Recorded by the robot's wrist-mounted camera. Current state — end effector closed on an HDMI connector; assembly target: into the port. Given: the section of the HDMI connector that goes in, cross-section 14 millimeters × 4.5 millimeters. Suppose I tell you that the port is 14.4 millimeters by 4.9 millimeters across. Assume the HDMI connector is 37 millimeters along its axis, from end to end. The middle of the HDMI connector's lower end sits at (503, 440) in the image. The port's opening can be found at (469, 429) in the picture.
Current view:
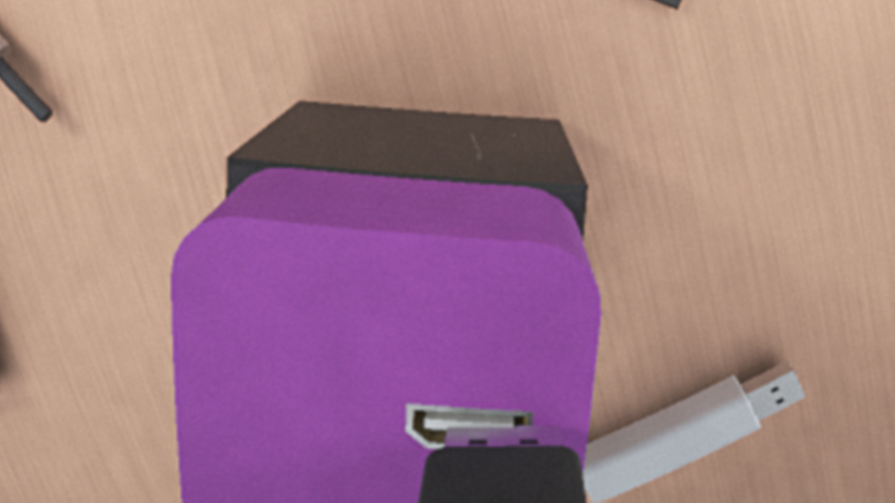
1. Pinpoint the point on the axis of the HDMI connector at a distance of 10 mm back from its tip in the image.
(503, 481)
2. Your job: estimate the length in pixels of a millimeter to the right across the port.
7.9
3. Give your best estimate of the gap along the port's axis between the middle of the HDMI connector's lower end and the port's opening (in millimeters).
1.5
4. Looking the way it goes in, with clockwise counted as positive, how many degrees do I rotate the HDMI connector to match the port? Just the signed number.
+5
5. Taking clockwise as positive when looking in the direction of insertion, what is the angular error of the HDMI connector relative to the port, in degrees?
-5°
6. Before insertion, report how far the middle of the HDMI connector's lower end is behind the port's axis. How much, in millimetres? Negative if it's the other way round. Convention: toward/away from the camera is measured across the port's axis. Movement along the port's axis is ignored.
0.8
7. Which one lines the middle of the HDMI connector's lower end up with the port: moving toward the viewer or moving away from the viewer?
Toward
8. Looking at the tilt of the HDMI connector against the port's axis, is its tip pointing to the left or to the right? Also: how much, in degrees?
1° right
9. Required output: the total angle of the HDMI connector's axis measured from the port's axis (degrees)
2
